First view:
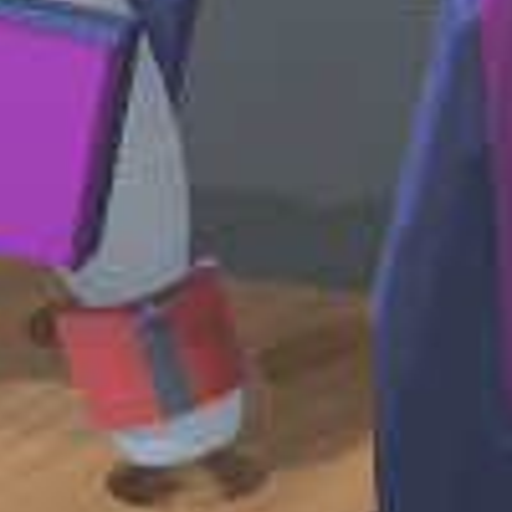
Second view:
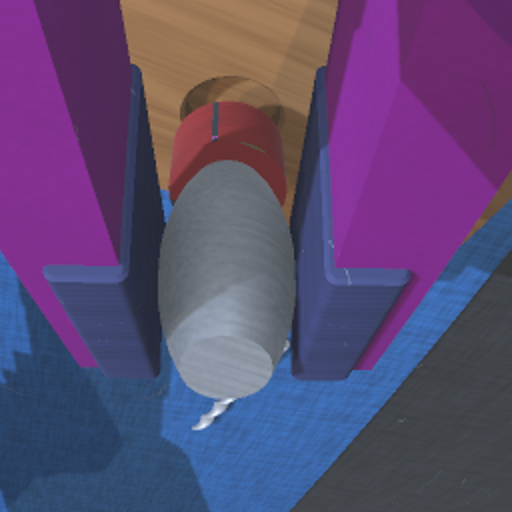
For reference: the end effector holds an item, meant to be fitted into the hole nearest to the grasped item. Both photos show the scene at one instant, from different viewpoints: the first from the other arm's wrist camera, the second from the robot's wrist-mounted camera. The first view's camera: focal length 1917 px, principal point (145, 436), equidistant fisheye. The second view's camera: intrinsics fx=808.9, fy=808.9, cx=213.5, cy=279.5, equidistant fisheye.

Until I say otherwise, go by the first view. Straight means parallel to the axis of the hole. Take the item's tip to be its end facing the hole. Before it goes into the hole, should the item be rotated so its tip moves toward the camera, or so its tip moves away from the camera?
It should be rotated so its tip moves away from the camera.

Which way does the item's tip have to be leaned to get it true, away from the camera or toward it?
Away

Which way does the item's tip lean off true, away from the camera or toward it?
Toward

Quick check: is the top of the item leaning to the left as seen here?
Yes.

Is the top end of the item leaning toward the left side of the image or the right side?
Left side

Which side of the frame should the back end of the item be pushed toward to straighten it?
Right
